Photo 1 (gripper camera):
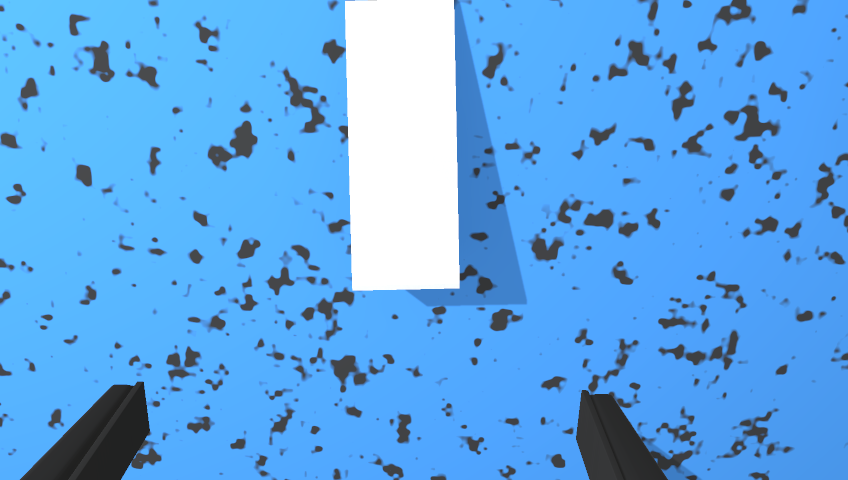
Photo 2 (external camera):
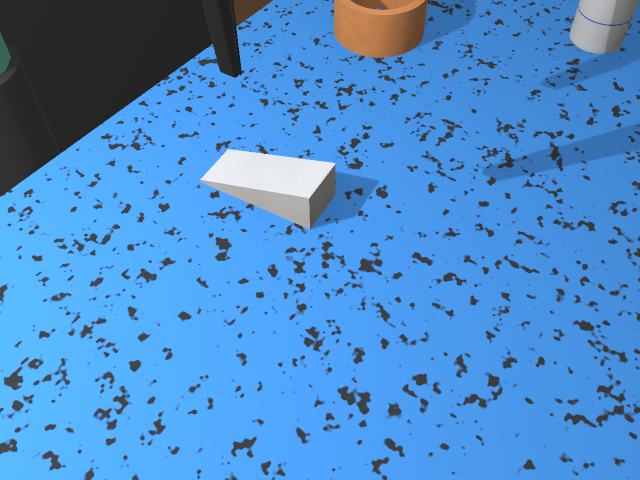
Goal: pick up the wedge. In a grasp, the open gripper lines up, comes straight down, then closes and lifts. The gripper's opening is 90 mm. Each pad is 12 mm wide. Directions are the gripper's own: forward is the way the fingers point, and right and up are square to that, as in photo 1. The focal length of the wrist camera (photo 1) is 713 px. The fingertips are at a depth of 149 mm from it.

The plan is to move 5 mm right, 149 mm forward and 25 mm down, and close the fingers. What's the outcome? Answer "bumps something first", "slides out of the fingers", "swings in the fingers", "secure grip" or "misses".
secure grip

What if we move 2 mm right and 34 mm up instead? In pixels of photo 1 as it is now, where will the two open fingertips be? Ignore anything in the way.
(138, 255) and (605, 265)

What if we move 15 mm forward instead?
(171, 366) and (564, 374)

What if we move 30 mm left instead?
(2, 403) and (435, 411)

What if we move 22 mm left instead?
(39, 403) and (471, 412)

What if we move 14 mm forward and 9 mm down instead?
(173, 403) and (561, 411)
